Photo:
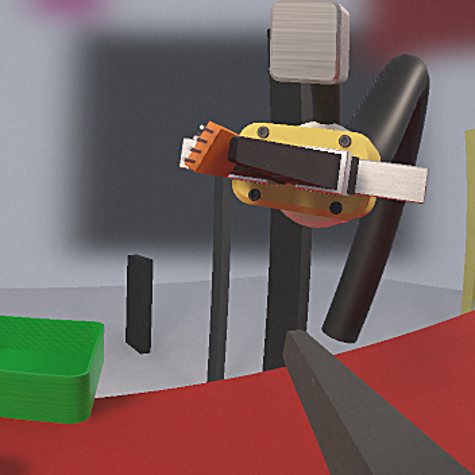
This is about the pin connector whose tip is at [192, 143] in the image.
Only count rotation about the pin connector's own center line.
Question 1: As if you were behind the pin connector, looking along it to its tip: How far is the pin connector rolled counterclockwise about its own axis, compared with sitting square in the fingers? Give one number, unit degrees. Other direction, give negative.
24
